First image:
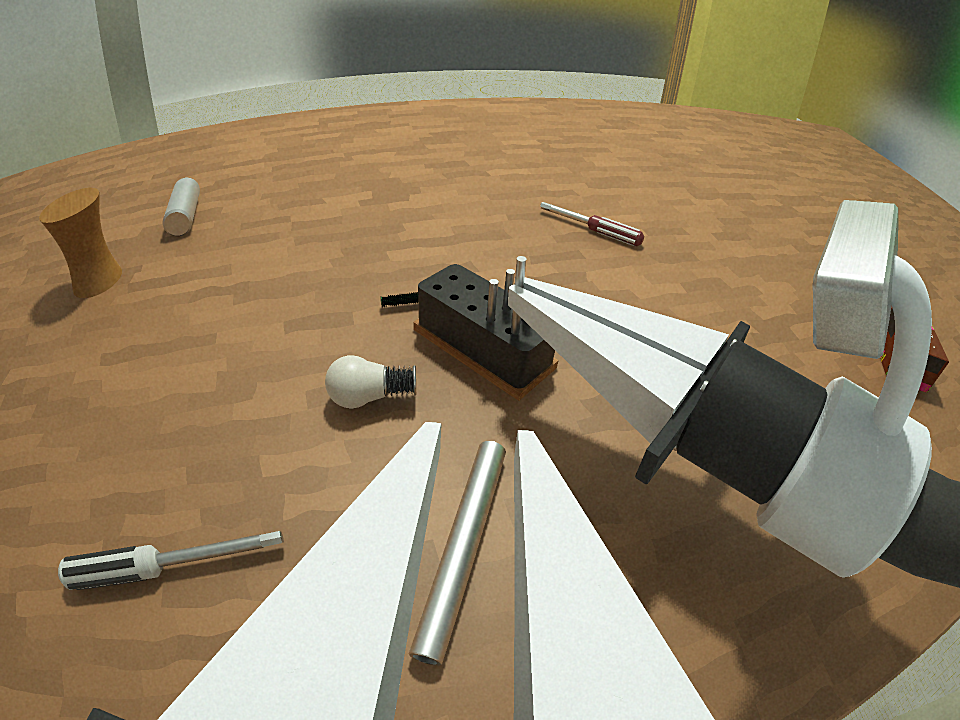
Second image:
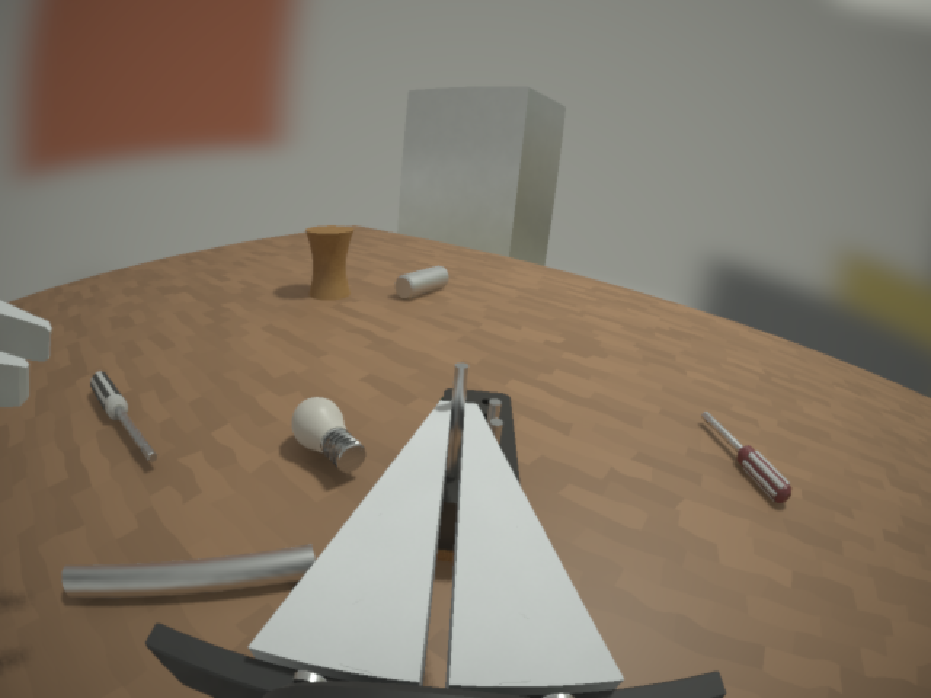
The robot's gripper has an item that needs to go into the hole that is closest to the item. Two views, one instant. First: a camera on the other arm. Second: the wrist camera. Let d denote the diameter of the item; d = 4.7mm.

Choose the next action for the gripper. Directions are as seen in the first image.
Move the item 2.8 mm left and 2.0 mm away from the camera. Then slide it straight in.
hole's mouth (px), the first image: (509, 330)
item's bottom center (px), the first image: (515, 331)
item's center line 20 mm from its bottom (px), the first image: (517, 302)
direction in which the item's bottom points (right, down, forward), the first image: [-0.04, 0.73, 0.69]
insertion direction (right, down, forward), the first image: [-0.07, 0.72, 0.69]
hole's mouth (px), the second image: (452, 471)
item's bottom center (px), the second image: (452, 474)
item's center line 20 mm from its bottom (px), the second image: (456, 431)
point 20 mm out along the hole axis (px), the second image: (457, 430)
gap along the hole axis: 1.7 mm
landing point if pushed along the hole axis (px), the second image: (452, 477)
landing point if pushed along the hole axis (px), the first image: (514, 334)
